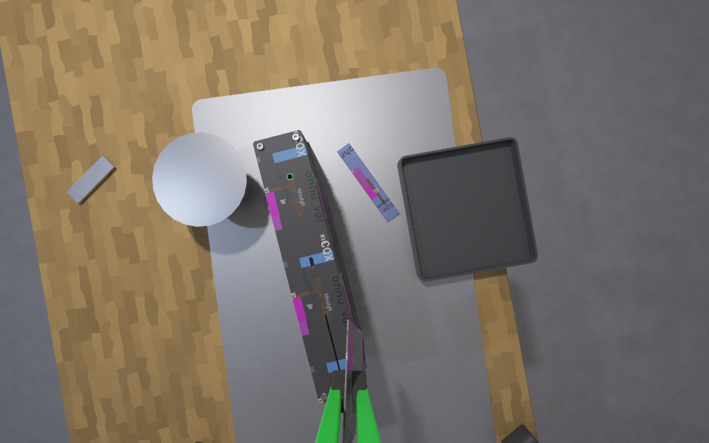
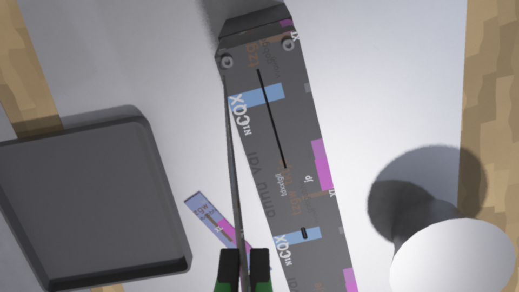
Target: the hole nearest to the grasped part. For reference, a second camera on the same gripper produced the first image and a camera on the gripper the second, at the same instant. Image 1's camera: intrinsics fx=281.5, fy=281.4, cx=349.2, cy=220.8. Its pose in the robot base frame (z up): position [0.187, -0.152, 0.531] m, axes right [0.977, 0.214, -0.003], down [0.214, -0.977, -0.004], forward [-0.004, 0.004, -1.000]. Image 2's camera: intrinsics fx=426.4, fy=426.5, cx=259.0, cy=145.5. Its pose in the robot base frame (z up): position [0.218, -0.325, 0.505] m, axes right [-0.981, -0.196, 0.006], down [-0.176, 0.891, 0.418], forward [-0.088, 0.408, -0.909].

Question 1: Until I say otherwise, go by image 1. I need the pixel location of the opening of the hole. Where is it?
[333, 348]

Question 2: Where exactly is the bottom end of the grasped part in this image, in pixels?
[361, 373]

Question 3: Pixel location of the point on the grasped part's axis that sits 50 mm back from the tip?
[354, 378]

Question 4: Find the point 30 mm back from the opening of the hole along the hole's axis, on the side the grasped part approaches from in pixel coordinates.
[331, 367]

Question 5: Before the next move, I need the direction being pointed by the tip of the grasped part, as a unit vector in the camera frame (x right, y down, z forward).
[0.12, 0.43, 0.90]

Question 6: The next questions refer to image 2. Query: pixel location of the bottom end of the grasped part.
[226, 122]

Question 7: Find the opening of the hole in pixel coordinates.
[272, 121]

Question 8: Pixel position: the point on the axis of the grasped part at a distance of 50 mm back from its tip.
[237, 220]

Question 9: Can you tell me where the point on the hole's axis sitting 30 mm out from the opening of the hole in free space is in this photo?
[274, 146]

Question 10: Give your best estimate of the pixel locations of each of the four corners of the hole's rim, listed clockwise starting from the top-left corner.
[256, 71], [259, 70], [286, 166], [284, 167]

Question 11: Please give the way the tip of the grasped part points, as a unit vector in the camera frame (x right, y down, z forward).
[-0.13, -0.76, 0.64]

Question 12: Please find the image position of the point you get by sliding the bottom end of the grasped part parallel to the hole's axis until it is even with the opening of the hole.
[229, 106]

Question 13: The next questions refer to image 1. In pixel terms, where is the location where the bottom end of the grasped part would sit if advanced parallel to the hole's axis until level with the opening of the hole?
[360, 358]

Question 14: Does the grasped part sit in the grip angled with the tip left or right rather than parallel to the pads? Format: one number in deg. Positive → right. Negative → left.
7

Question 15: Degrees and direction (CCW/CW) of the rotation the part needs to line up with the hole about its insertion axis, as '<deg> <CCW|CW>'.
15 CCW

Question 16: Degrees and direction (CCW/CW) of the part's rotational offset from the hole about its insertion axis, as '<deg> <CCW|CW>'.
15 CW

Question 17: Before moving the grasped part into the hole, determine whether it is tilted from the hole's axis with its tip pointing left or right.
right

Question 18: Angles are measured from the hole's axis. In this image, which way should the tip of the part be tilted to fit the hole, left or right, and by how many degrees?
Left, 7 degrees

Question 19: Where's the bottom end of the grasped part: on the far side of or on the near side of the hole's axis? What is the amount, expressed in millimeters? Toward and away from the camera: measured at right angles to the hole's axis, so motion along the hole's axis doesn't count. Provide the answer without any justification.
far side, 8 mm

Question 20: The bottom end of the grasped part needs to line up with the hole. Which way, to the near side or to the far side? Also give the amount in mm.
near side, 8 mm

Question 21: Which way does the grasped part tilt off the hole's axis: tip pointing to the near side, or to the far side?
far side

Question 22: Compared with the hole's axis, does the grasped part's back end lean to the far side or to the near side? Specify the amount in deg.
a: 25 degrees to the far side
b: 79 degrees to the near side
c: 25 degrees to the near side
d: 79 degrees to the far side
c

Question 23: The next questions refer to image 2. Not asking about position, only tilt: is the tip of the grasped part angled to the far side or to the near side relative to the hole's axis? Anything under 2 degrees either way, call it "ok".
near side

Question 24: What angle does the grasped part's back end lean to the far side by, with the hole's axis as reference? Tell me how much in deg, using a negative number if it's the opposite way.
25

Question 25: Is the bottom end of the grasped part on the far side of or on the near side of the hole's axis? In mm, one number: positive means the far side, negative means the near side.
-7
